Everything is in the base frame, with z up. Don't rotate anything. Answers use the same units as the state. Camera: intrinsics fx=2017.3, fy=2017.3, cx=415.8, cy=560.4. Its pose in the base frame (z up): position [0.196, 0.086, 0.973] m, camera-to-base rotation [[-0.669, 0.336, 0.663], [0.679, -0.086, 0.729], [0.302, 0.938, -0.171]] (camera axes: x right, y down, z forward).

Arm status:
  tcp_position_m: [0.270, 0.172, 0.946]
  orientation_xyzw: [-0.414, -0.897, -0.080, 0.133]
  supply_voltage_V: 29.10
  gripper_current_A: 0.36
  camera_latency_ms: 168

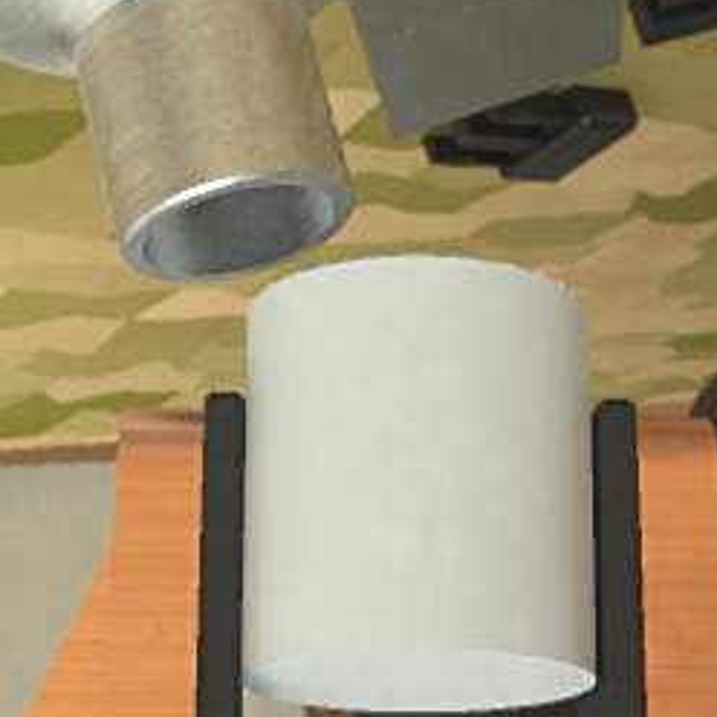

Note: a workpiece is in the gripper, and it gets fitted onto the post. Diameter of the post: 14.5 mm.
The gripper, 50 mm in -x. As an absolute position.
[0.220, 0.172, 0.946]

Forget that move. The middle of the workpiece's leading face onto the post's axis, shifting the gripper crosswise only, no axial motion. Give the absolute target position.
[0.278, 0.168, 0.946]

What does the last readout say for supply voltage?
29.10 V
